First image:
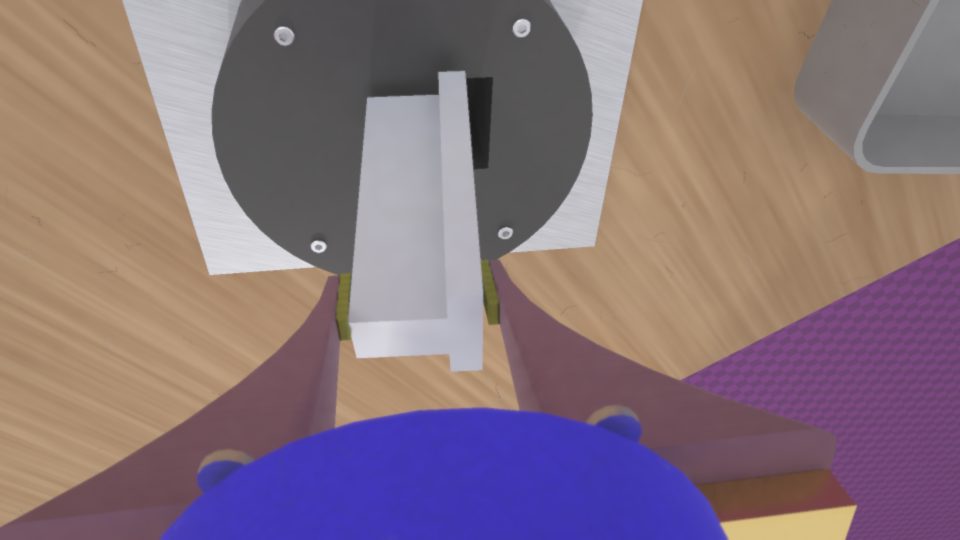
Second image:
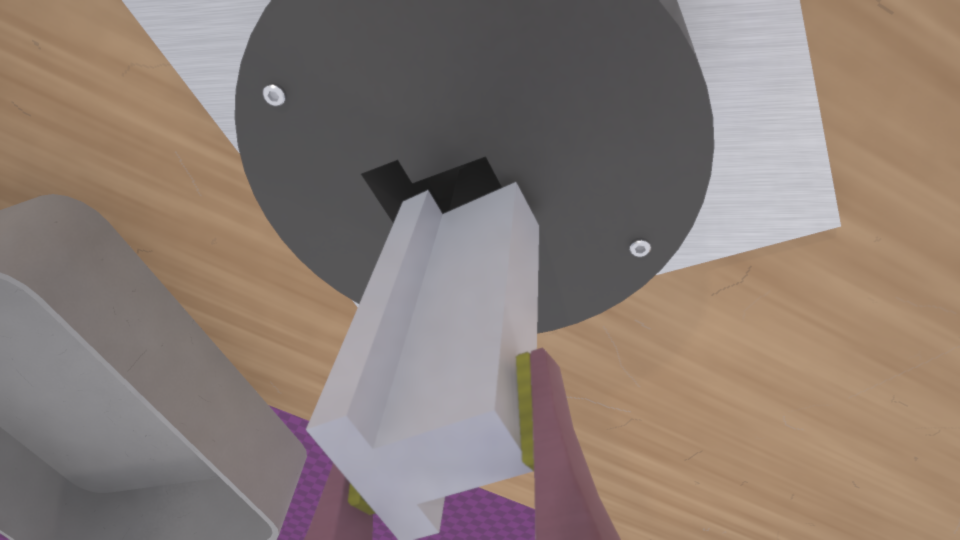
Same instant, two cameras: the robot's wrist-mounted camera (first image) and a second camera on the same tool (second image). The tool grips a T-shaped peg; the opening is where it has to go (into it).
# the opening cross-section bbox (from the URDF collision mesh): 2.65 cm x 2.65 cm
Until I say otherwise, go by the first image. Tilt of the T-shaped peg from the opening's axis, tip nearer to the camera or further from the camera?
nearer
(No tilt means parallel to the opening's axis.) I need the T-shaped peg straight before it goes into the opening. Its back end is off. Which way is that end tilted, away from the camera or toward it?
Away from the camera.
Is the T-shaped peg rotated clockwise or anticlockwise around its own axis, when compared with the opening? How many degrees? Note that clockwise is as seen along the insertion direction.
3 degrees anticlockwise
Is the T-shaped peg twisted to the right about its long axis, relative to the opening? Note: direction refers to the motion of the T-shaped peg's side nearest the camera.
no
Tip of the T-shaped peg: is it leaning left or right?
Right.
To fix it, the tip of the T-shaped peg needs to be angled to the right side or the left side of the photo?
It needs to be angled to the left side.
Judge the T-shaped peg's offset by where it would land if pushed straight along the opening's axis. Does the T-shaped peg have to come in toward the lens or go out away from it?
out
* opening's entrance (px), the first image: (439, 127)
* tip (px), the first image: (418, 114)
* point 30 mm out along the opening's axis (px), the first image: (454, 196)
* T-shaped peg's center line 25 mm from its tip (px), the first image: (418, 183)
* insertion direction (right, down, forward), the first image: [-0.14, -0.66, 0.74]
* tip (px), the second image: (477, 225)
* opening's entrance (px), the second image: (444, 203)
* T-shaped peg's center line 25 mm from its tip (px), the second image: (465, 289)
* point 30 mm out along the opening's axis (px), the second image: (419, 297)
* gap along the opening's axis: 3.4 mm
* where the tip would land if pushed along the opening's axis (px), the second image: (479, 216)
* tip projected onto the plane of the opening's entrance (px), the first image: (416, 108)
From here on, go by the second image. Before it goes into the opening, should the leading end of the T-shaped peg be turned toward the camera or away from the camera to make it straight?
toward
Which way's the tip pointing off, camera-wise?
Away from the camera.
